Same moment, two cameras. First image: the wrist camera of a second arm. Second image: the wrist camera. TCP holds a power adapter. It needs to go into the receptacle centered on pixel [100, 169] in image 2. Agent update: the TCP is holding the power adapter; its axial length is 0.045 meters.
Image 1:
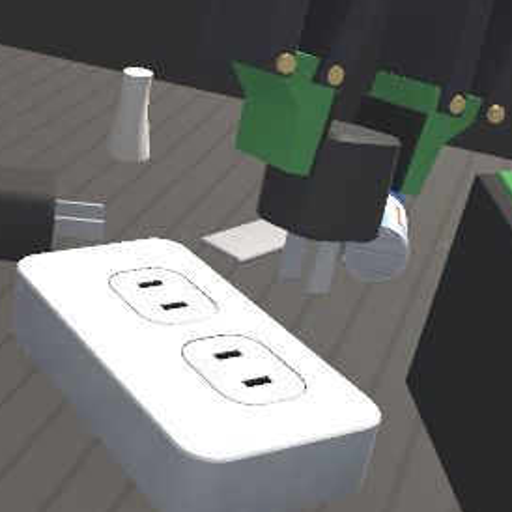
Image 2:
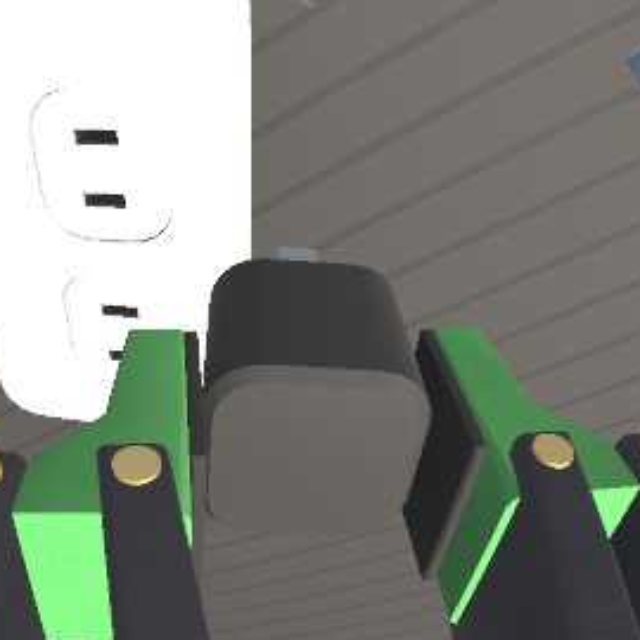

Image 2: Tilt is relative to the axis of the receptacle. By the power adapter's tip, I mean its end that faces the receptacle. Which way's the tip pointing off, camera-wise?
Away from the camera.

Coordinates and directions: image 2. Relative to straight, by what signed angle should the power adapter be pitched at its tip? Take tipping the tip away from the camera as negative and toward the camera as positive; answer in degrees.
+11°

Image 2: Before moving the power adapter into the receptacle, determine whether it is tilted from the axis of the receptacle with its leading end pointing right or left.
Left

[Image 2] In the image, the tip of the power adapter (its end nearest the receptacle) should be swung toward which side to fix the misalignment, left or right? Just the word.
right

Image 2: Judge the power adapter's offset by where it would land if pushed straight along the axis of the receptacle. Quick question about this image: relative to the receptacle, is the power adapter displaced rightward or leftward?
It's displaced rightward.

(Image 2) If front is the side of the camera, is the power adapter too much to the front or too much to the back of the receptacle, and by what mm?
Too much to the back, 4.5 mm.

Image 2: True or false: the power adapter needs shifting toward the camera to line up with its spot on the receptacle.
True
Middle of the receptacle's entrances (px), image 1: (162, 294)
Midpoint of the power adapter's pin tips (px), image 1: (301, 286)
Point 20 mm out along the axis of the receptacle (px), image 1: (172, 230)
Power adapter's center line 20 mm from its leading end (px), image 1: (317, 216)
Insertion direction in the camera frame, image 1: [-0.07, 0.89, 0.46]
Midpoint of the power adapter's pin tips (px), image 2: (293, 283)
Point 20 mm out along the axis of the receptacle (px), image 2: (61, 234)
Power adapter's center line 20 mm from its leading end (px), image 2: (300, 350)
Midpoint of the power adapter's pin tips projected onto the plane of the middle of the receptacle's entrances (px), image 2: (296, 262)
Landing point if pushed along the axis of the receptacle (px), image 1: (297, 305)

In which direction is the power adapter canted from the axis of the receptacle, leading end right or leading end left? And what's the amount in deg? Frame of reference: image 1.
Left, 1°
